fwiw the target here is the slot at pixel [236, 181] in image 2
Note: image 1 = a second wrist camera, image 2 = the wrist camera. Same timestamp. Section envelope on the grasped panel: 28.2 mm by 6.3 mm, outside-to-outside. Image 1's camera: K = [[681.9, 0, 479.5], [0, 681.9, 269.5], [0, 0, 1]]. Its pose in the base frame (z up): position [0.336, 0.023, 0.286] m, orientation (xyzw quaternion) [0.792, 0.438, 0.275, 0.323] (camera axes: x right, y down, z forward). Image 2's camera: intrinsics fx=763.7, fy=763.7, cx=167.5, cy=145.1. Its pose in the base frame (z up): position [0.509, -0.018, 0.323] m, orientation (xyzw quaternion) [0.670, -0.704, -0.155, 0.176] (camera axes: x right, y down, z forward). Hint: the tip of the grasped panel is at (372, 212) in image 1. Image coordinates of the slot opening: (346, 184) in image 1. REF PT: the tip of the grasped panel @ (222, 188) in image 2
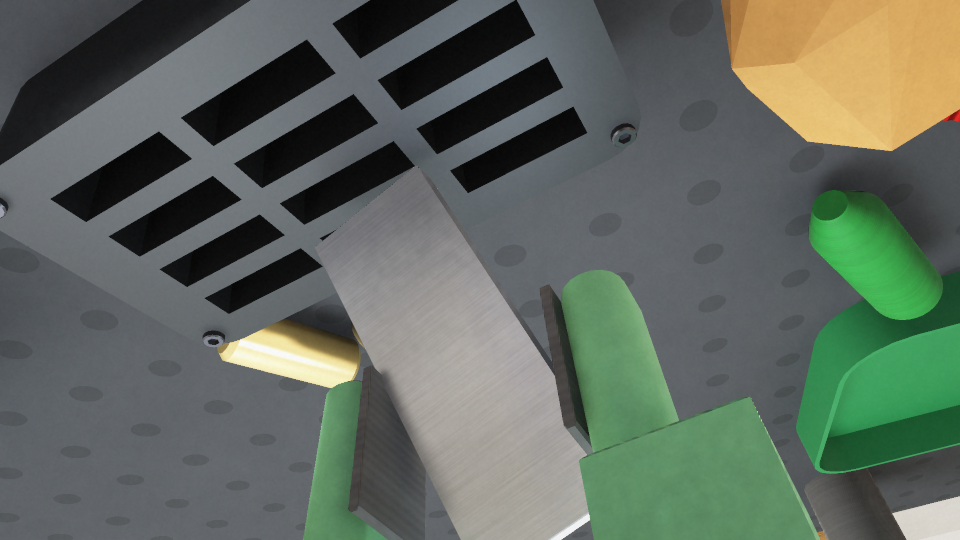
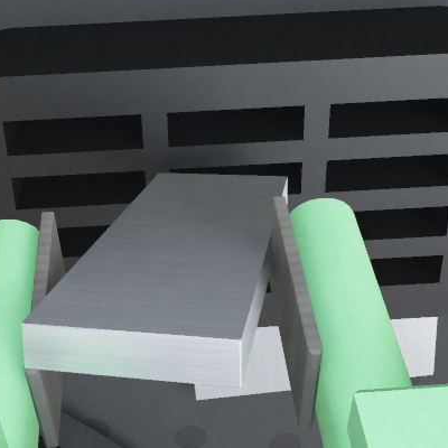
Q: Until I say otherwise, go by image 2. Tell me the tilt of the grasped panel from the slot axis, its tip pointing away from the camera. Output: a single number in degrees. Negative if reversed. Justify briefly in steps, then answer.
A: Tip at (222, 188)
50 mm back along its center line: (173, 275)
If it were straight, that would be at (254, 345)
The difference has a component of 71.8 px nearer to the camera
At about 5.0 px/mm, that's 71.8 / 5.0 = 14.4 mm
Its back end leans asin(14.4 / 50) = 17° that way, so its tip points further from the camera
Answer: +17
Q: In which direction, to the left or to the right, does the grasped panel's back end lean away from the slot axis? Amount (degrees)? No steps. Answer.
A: 12 degrees left
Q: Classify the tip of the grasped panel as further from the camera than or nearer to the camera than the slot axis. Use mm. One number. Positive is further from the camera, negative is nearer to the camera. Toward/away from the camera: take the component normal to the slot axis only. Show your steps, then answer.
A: Image 2: tip at (222, 188), slot at (236, 181)
Image 1: tip at (372, 212), slot at (346, 184)
Let g be the gap along the axis, d the offset away from image 2's camera, and s the offset to the right in image 2
s ≈ -3.3 mm
In image 2 it looks 0.7 mm out along the axis: 0.51 g + 0.86 d + 0.02 s = 0.7
In image 1 it looks 5.9 mm out along the axis: 0.67 g - 0.52 d + 0.53 s = 5.9
Solving: g = 8.3 mm, d = -4.0 mm
Answer: -4.0
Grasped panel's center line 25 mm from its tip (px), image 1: (422, 299)
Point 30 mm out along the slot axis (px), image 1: (351, 289)
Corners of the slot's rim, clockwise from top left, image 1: (279, 203), (393, 141), (415, 166), (304, 224)
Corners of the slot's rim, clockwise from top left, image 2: (169, 169), (302, 161), (300, 193), (170, 201)
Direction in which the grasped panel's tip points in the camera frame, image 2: [0.22, -0.22, 0.95]
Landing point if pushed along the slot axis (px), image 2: (218, 170)
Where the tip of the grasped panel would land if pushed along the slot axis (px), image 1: (370, 186)
